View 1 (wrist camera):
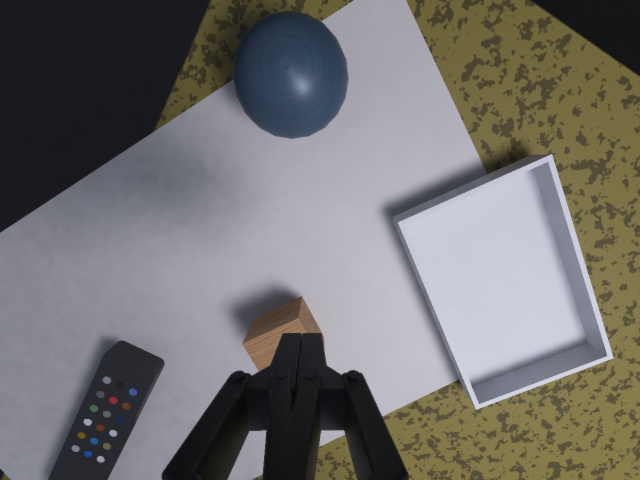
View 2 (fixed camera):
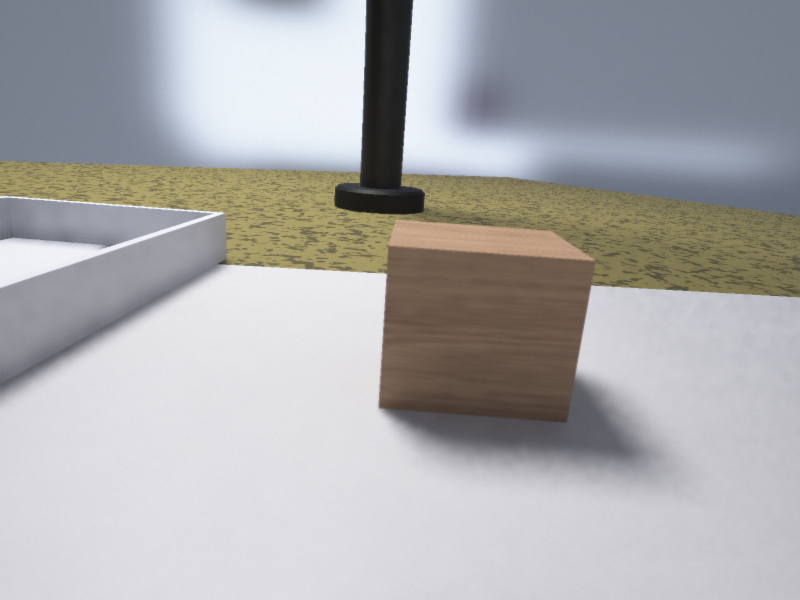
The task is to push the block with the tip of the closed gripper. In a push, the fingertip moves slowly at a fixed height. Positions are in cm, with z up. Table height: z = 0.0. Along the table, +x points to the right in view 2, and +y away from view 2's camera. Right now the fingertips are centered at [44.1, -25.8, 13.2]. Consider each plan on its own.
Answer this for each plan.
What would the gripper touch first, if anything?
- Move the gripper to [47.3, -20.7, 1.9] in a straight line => The block
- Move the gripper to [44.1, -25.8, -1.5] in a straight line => The table
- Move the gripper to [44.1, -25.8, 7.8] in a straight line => Nothing
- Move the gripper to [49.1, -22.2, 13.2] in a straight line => Nothing
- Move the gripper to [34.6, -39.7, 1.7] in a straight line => The ball
